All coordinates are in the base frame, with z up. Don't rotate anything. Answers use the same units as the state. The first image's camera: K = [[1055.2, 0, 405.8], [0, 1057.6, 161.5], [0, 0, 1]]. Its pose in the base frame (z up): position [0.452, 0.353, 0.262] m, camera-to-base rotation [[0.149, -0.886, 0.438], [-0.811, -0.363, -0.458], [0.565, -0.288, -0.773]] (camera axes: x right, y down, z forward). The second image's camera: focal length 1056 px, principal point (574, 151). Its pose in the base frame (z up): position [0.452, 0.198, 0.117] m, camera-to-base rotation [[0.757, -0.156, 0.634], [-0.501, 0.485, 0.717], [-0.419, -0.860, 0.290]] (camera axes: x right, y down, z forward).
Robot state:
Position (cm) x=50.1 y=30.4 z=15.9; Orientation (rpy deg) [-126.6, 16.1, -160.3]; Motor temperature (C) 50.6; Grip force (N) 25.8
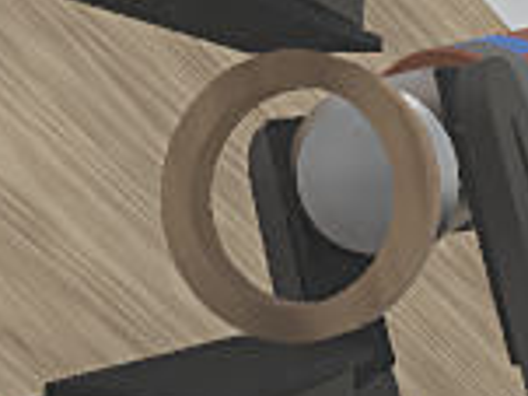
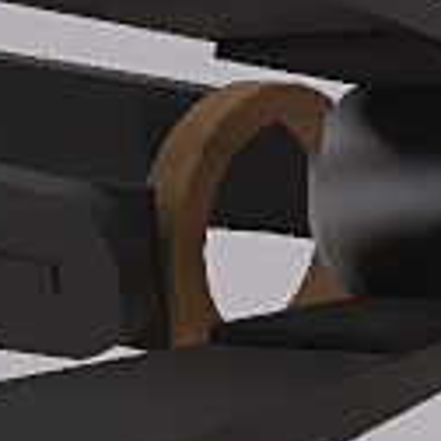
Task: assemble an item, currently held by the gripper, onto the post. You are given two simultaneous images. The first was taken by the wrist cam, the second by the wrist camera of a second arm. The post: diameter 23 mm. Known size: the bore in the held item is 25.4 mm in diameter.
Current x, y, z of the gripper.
x=50.1 y=30.4 z=15.9
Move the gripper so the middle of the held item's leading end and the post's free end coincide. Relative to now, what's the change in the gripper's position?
x=0.5 y=-0.7 z=0.0
